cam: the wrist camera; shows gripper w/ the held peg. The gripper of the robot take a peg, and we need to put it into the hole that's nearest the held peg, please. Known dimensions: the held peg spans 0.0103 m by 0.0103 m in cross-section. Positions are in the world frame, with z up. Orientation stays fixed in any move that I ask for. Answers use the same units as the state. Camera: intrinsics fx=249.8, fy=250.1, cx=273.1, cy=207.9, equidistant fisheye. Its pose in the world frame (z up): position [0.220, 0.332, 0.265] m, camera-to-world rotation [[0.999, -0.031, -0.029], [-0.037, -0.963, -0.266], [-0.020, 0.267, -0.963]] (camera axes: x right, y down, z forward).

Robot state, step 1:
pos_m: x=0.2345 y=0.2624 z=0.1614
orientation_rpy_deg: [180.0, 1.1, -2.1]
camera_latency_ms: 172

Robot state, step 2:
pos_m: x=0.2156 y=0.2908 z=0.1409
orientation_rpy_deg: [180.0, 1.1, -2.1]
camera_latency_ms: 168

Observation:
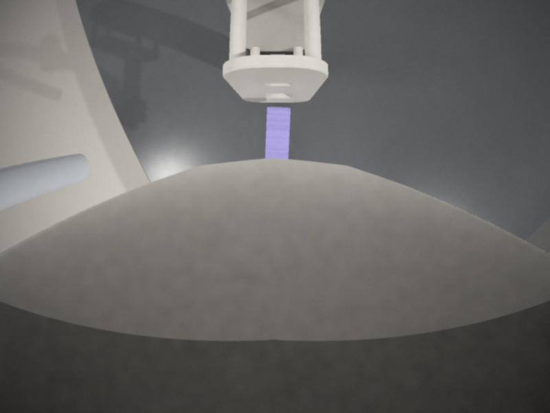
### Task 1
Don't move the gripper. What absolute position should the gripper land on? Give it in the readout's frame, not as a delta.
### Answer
x=0.2156 y=0.2908 z=0.1409

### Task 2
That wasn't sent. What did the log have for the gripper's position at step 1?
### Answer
x=0.2345 y=0.2624 z=0.1614
